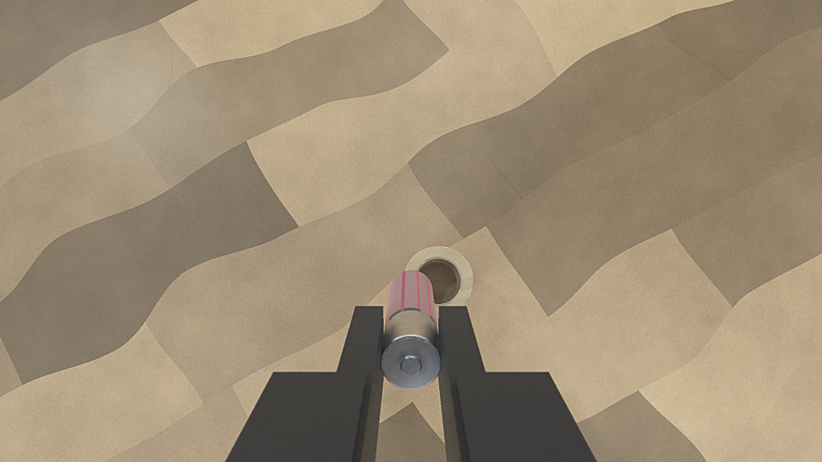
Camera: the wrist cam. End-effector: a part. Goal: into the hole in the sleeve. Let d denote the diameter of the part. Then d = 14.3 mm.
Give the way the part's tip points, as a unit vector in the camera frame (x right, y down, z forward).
[0.00, -0.23, 0.97]

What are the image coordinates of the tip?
x=410, y=290

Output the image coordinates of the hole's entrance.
x=438, y=281

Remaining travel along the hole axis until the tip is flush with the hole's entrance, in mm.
Can't tell exactly when looking along the axis: about 0 to 16 mm. A side view would settle it.

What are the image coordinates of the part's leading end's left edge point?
x=389, y=290

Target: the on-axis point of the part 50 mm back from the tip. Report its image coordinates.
x=410, y=363

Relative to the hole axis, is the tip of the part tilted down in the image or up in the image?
up

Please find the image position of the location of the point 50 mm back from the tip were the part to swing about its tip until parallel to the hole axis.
x=411, y=283

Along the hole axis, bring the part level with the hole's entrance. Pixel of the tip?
x=410, y=290

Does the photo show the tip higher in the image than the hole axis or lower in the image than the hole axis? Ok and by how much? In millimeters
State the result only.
lower, 3.2 mm

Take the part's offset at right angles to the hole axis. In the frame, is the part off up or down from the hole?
down
